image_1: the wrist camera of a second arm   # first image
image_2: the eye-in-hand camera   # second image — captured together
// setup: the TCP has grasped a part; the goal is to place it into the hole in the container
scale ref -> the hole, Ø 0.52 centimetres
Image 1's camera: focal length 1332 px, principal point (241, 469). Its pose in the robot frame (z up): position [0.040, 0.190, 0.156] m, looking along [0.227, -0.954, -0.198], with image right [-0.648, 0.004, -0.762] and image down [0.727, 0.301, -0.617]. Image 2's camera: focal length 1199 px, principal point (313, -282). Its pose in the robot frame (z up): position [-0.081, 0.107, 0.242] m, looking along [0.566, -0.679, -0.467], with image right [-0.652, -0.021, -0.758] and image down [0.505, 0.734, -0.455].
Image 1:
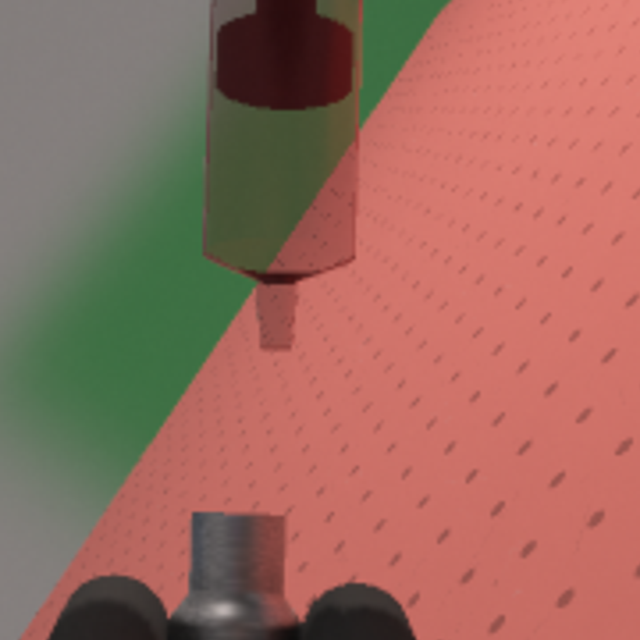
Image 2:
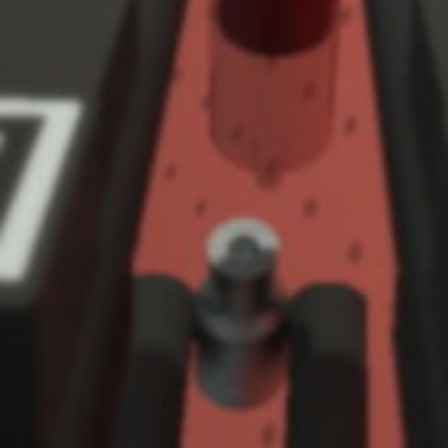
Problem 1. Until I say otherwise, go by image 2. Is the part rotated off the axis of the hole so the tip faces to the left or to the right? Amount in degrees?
0 degrees
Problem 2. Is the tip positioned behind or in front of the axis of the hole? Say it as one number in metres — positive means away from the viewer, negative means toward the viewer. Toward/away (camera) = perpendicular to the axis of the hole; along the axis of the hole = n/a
-0.004
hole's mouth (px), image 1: (238, 514)
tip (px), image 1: (275, 348)
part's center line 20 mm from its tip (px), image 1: (280, 182)
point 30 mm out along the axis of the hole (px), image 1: (246, 270)
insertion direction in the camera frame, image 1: [-0.03, 1.00, -0.06]
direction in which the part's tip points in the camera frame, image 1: [-0.03, 1.00, -0.06]
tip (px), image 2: (268, 181)
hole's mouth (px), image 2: (243, 247)
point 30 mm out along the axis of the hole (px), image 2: (247, 108)
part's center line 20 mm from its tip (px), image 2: (272, 80)
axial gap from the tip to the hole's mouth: 0.020 m
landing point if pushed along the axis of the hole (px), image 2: (264, 271)
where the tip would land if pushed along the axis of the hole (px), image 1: (270, 514)
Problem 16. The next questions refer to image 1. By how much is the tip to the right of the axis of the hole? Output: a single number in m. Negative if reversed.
+0.004
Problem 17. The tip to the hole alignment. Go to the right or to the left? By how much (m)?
0.004 m left
